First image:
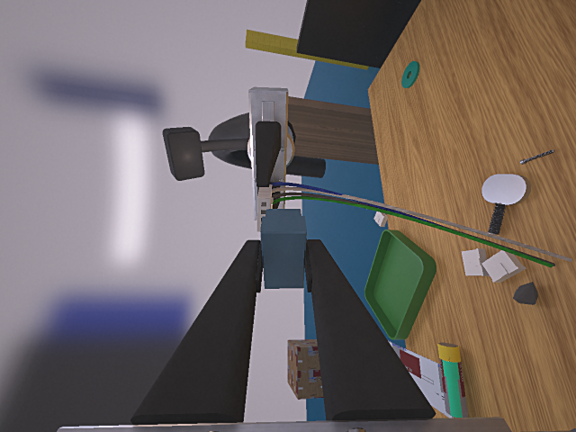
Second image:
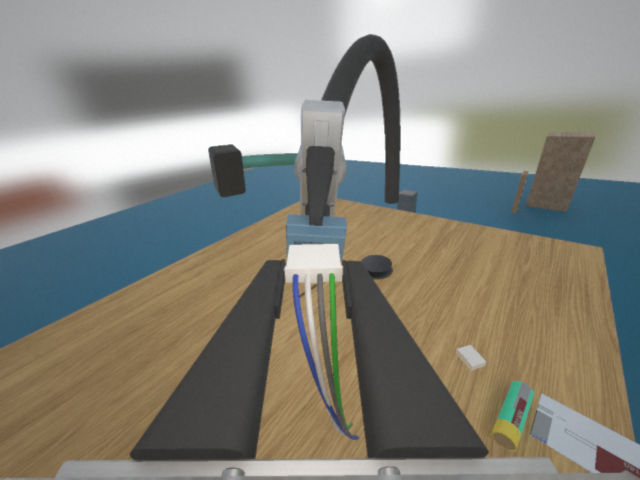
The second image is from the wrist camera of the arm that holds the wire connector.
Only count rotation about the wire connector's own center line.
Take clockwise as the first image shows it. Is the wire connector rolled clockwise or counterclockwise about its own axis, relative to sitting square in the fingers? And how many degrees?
Clockwise, 2°
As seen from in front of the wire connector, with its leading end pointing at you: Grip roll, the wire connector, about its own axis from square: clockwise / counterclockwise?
Clockwise
